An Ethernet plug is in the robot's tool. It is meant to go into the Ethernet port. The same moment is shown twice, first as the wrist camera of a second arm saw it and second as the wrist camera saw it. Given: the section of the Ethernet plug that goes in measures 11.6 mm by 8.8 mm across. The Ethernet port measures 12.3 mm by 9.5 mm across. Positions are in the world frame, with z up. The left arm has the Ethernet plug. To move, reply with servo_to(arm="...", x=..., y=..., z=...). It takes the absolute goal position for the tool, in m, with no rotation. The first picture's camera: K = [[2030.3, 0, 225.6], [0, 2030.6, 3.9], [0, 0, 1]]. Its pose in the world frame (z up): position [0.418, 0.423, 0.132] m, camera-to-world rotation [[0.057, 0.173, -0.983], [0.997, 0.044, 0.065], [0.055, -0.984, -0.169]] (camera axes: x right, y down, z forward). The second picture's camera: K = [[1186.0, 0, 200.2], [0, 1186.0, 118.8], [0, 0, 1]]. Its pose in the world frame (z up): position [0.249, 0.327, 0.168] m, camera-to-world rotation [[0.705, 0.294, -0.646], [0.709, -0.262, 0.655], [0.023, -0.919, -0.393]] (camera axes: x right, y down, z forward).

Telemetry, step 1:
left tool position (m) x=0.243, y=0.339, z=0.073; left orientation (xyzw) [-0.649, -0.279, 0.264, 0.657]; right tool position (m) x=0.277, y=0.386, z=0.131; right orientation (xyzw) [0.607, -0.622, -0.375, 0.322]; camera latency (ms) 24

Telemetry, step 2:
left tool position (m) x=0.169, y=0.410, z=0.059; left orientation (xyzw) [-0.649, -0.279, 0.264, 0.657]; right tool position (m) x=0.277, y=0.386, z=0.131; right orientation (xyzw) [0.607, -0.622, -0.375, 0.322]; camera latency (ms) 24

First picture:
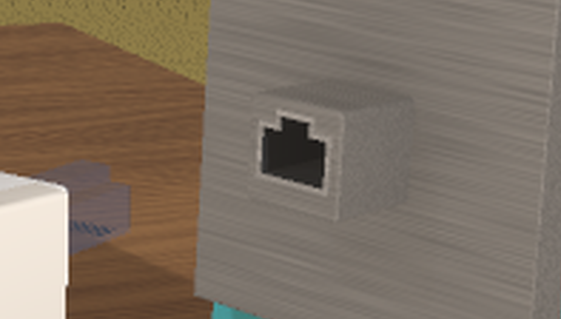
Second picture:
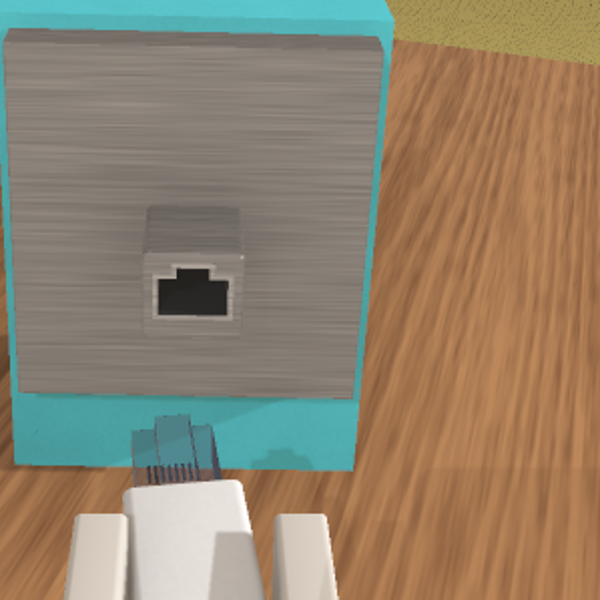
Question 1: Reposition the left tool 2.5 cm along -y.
servo_to(arm="left", x=0.169, y=0.385, z=0.059)
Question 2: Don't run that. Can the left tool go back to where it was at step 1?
servo_to(arm="left", x=0.243, y=0.339, z=0.073)
